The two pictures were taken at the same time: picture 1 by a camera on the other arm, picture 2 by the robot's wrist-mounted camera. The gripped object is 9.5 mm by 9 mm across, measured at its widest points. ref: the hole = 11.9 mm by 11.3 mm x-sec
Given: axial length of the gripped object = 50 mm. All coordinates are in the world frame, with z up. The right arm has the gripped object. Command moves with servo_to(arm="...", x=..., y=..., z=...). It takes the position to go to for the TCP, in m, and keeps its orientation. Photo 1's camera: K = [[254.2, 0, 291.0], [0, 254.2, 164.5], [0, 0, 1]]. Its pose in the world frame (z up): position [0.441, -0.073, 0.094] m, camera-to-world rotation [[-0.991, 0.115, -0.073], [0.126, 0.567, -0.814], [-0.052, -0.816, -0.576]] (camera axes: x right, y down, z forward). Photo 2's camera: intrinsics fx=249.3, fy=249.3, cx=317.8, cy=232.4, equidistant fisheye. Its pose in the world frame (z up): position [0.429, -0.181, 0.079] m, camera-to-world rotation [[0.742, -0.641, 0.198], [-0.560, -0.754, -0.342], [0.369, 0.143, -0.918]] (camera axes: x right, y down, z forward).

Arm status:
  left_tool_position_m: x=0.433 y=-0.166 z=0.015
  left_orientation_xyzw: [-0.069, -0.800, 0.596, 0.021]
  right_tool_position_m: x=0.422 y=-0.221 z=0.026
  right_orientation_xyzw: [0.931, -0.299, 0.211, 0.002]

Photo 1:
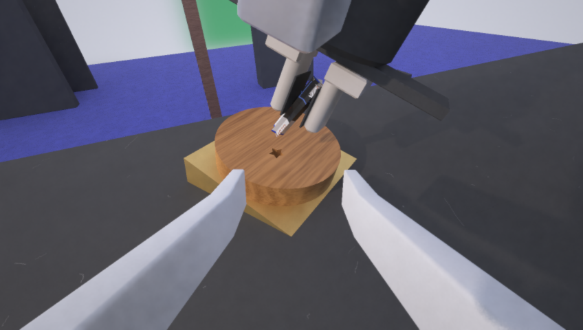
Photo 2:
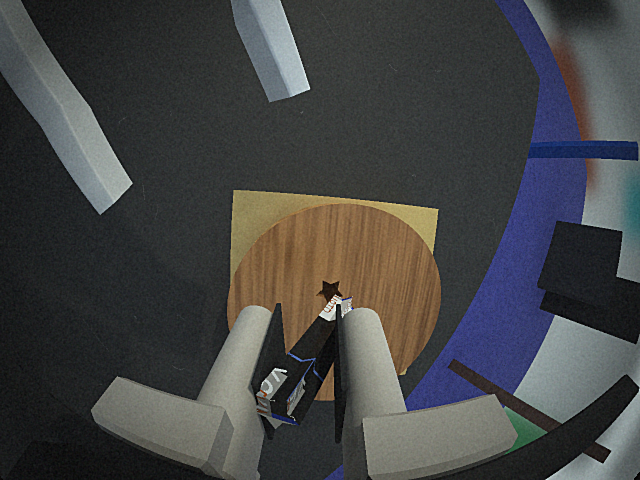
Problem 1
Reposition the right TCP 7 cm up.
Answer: servo_to(arm="right", x=0.422, y=-0.221, z=0.096)
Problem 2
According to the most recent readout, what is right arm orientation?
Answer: [0.931, -0.299, 0.211, 0.002]
